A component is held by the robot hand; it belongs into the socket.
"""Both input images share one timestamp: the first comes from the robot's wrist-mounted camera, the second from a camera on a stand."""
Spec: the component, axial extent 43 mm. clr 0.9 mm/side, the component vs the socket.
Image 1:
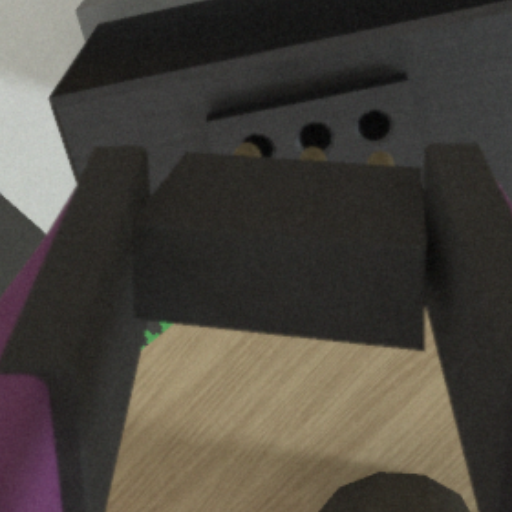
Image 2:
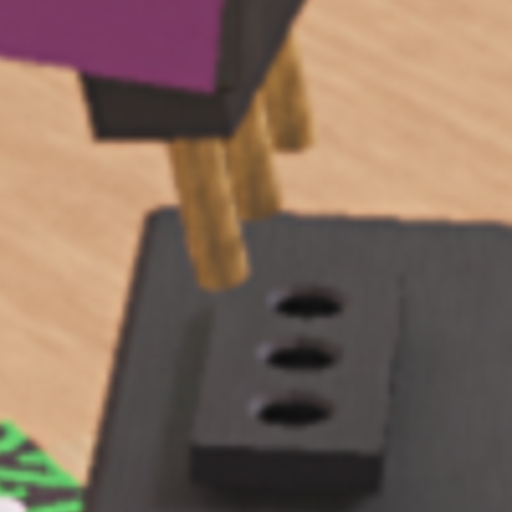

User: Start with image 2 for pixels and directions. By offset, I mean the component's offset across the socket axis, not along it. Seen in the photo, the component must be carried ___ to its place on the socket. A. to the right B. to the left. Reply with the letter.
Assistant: A
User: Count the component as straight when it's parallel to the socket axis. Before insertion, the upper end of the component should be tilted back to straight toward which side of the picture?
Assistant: Right
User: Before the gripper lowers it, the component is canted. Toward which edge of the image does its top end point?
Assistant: Left
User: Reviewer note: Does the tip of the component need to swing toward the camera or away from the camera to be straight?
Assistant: The tip needs to swing 6.0° toward the camera.
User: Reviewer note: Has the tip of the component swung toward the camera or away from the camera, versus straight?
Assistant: The tip has swung 6.0° away from the camera.
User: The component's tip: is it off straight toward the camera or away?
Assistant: Away, by 6.0°.
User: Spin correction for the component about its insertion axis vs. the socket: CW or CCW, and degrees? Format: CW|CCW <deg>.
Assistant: CCW 12.2
